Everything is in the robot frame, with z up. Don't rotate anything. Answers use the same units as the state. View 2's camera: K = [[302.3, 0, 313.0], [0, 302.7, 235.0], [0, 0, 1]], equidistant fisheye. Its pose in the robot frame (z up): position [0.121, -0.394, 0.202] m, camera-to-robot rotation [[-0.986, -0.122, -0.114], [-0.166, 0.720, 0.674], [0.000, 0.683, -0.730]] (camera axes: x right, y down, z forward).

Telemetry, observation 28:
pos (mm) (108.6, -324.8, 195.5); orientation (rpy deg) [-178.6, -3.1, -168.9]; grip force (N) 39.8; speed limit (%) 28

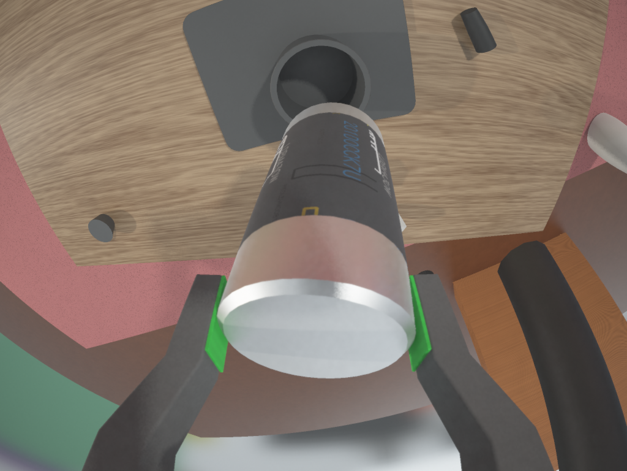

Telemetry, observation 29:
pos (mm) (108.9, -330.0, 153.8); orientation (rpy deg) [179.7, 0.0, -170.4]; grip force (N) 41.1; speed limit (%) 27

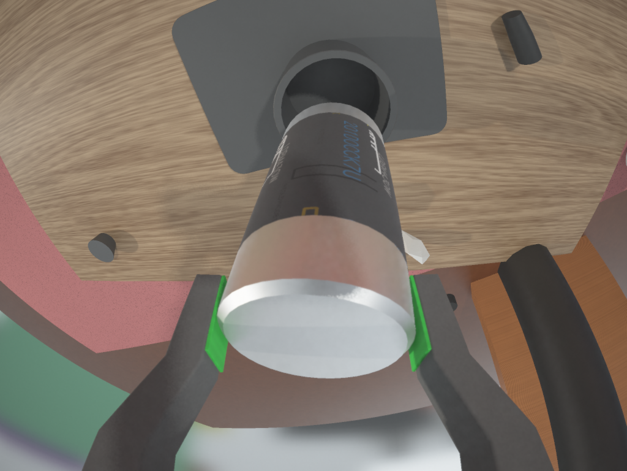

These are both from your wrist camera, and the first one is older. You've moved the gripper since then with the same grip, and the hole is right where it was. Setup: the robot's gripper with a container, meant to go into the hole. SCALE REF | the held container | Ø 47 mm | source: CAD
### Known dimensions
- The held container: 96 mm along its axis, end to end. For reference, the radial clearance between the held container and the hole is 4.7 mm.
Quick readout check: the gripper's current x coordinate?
108.9
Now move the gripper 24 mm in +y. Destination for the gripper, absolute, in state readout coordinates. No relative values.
(108.9, -306.0, 153.8)
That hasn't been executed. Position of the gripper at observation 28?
(108.6, -324.8, 195.5)
